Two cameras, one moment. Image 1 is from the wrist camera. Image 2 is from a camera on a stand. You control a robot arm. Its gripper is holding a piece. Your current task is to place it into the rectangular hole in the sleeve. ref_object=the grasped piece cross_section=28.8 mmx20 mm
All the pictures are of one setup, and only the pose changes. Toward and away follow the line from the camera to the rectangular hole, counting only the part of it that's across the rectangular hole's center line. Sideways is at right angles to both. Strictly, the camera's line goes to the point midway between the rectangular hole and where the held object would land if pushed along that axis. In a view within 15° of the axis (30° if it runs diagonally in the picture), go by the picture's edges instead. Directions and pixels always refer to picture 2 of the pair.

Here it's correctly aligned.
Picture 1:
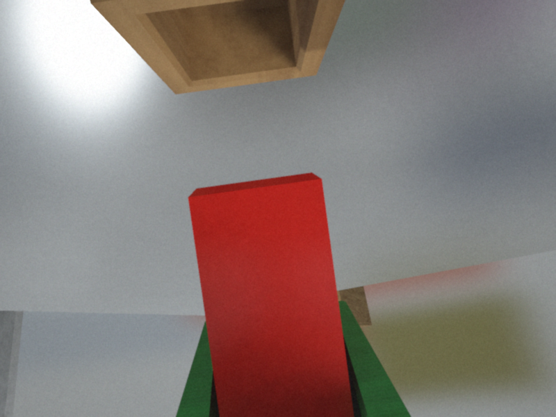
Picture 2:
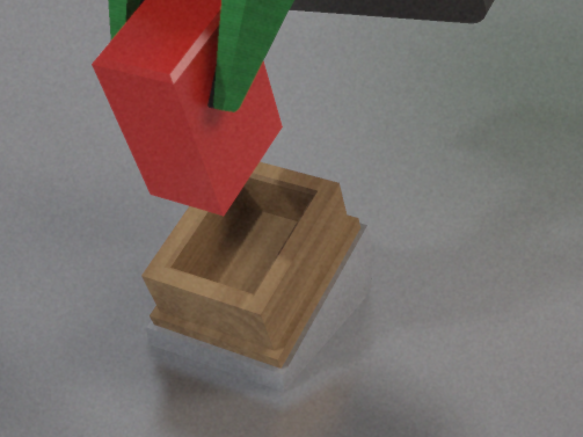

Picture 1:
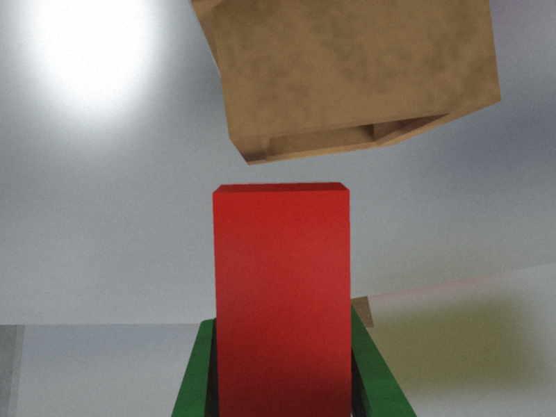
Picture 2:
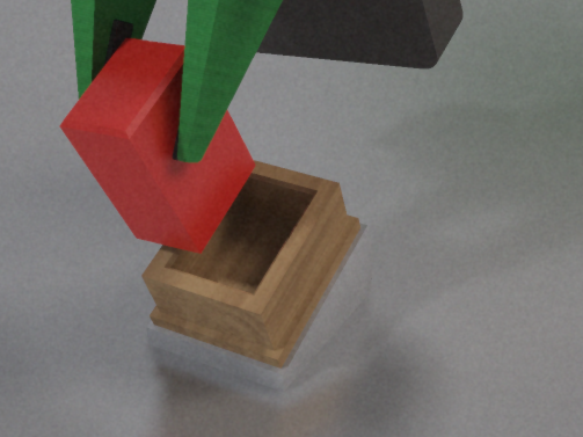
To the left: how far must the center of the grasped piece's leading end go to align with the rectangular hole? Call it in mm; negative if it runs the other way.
-8

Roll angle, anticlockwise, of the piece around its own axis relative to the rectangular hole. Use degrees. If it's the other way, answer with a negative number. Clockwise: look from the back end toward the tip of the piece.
0

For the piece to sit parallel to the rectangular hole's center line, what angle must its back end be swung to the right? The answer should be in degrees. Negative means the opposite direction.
6

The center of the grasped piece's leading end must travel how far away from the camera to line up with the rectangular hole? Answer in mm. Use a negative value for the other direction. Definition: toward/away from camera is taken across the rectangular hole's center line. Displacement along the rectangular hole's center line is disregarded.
-8

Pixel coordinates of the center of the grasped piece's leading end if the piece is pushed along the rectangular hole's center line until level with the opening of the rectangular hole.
x=204, y=218

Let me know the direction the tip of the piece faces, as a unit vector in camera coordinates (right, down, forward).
[0.26, 0.63, 0.73]

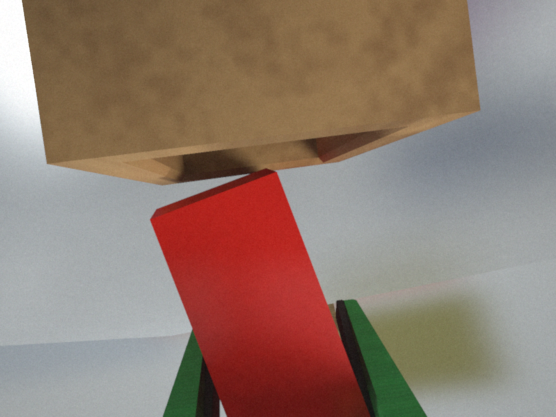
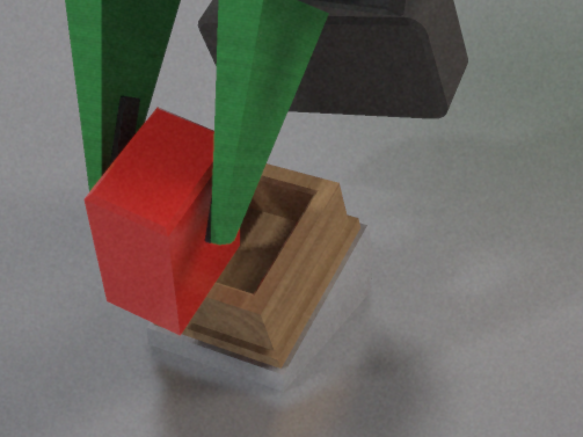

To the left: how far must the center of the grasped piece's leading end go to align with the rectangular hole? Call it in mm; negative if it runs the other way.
-20

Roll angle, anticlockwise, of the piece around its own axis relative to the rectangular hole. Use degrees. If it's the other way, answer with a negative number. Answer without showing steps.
0

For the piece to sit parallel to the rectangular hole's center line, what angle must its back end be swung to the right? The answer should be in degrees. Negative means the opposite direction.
-10

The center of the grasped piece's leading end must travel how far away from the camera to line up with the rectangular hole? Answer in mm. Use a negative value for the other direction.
8

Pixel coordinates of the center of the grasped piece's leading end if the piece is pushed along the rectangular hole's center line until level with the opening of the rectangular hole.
x=178, y=281

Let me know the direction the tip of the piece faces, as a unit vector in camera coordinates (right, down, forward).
[-0.07, 0.59, 0.80]

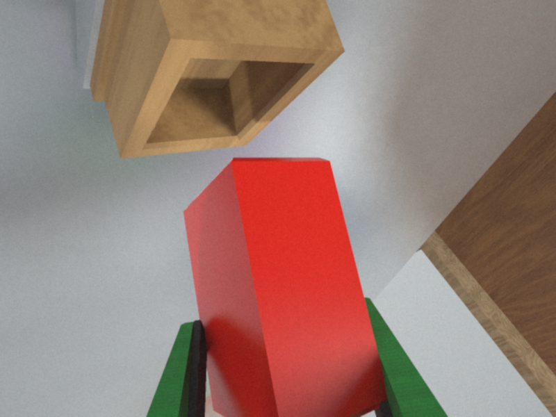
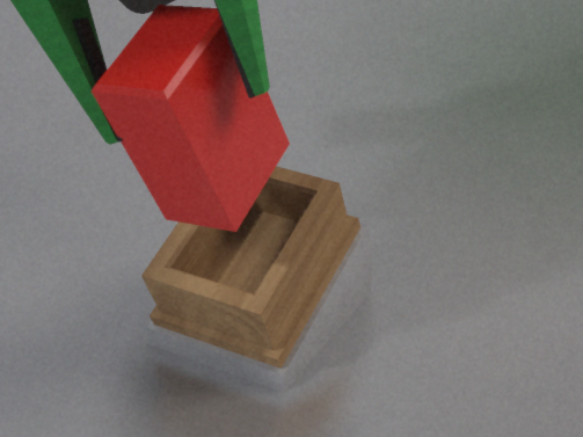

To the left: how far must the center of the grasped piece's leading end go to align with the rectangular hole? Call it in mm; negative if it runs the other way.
1

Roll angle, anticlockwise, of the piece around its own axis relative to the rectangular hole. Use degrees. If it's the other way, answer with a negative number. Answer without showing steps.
2

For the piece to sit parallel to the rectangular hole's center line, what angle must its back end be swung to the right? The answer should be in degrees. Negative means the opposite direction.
5

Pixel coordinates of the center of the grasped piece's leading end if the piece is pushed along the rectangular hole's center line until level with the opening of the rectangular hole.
x=245, y=227

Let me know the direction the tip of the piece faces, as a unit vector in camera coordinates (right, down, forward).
[0.26, 0.67, 0.70]
